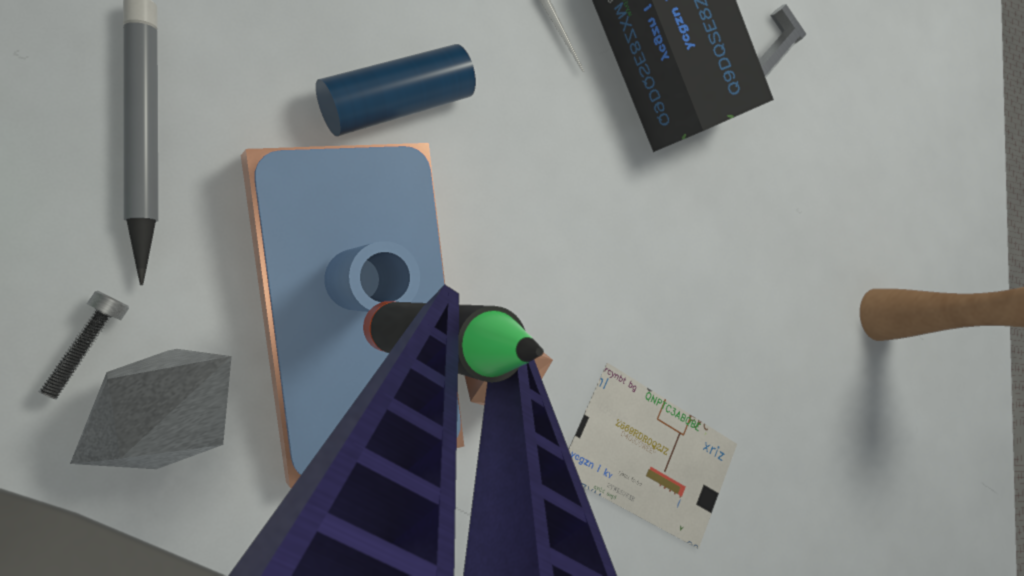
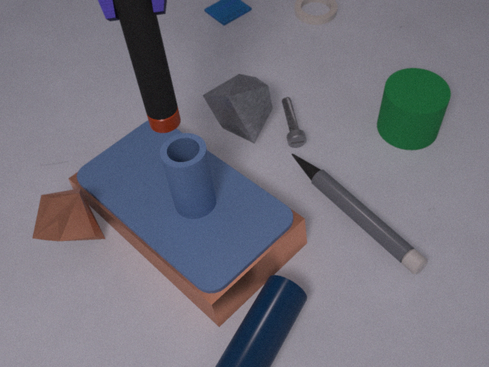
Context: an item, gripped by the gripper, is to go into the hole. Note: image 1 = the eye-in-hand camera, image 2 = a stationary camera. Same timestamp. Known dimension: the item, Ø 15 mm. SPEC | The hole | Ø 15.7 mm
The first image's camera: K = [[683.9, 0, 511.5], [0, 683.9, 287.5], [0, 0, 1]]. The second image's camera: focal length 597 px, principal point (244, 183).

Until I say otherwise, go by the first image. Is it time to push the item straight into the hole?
Not yet. Move the item 14.8 mm up in the image. Then push it straight in.
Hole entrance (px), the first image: (385, 277)
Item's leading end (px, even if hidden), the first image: (387, 326)
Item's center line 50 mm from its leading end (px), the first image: (445, 336)
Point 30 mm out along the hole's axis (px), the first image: (415, 275)
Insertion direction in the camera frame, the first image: [-0.43, 0.01, 0.90]
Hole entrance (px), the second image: (183, 149)
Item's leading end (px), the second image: (165, 123)
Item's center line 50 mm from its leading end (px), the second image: (143, 37)
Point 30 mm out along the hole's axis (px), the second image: (171, 102)
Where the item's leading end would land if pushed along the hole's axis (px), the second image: (167, 132)
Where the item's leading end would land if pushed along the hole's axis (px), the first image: (381, 325)
